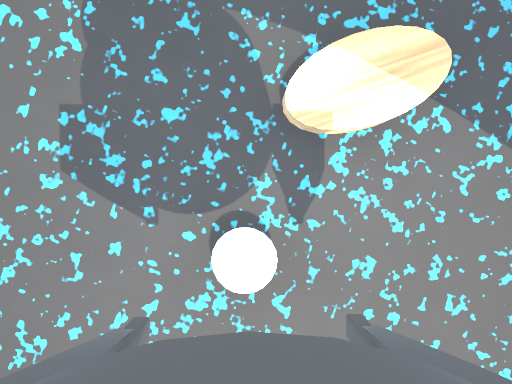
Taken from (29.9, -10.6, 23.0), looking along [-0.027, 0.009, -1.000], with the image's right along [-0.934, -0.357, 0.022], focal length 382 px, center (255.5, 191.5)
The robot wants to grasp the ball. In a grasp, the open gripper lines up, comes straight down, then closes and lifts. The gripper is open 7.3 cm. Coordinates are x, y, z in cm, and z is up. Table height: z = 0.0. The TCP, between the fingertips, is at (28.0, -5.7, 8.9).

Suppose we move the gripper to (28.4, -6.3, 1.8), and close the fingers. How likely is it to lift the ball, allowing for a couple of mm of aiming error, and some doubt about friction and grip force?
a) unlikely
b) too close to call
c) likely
c

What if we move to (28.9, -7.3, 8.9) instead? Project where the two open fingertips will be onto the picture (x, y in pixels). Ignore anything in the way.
(140, 277) and (337, 275)

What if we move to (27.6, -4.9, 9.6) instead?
(147, 360) and (353, 357)
